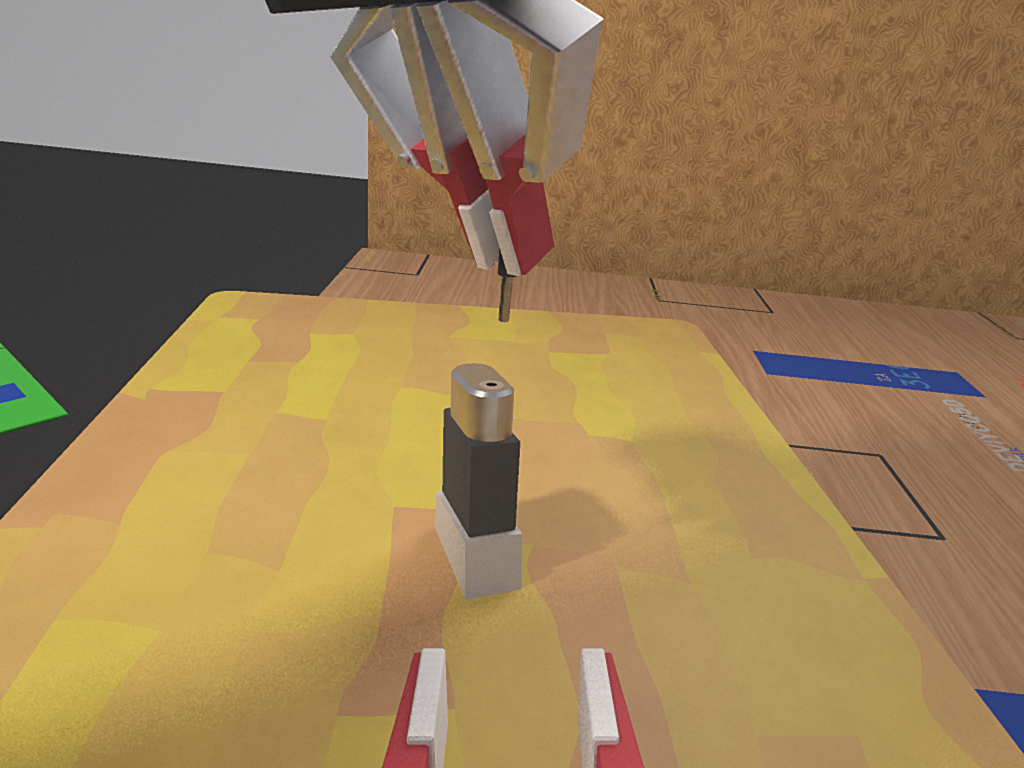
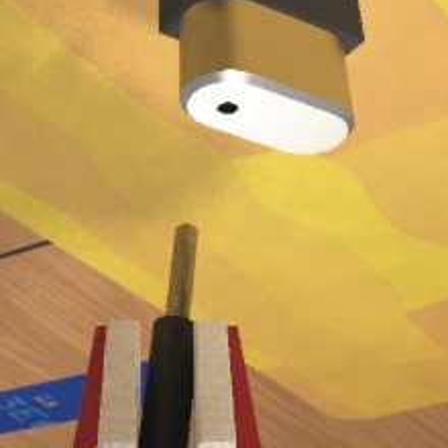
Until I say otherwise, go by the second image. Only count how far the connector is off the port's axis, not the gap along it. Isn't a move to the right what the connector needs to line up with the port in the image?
Yes
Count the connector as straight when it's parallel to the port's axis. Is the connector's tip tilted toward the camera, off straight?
No.
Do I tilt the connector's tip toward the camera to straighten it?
Yes.
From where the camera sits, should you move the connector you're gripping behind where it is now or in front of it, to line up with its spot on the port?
Behind
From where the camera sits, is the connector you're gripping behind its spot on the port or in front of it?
In front
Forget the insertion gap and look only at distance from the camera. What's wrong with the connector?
Too close to the camera.
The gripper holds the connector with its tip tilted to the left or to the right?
The tip is tilted to the right.
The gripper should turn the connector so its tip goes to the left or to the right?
So the tip goes to the left.
